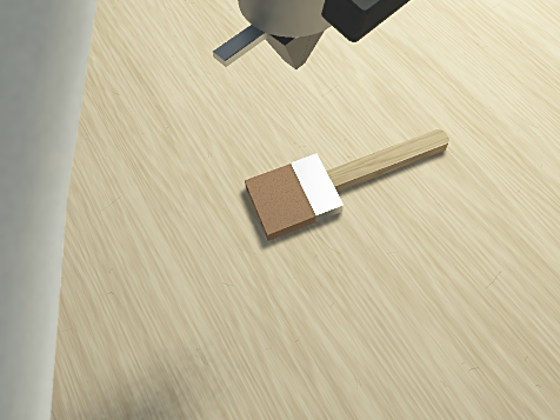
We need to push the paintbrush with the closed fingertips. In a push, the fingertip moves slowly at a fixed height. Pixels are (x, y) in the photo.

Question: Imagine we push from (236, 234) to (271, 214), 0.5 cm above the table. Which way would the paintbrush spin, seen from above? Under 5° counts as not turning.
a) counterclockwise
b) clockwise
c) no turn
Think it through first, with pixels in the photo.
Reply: In the photo, it goes mostly right.
The center of mass is at (330, 181).
The push's line passes through the center of mass.
Pushing right, through the center of mass, slides it with almost no turn.
Answer: c
